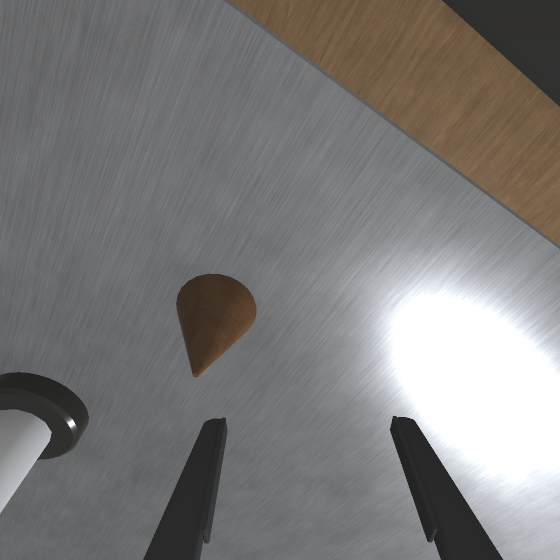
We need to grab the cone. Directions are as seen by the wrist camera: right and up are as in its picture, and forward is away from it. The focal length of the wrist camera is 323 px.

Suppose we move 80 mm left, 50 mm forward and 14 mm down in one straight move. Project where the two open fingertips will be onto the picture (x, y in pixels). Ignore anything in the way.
(93, 409) and (209, 408)

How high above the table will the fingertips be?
81 mm

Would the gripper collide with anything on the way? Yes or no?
No

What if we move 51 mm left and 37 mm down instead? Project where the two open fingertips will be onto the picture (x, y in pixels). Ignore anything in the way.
(94, 520) and (257, 519)

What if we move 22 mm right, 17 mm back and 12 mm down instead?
(284, 481) and (474, 480)

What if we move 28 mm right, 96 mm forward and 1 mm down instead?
(290, 363) and (383, 362)

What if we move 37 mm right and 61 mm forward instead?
(308, 376) and (418, 375)

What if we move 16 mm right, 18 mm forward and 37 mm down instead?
(269, 489) and (412, 488)

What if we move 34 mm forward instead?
(238, 393) and (367, 392)

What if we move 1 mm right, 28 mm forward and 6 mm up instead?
(239, 385) and (373, 384)

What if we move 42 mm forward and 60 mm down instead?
(240, 504) and (362, 503)
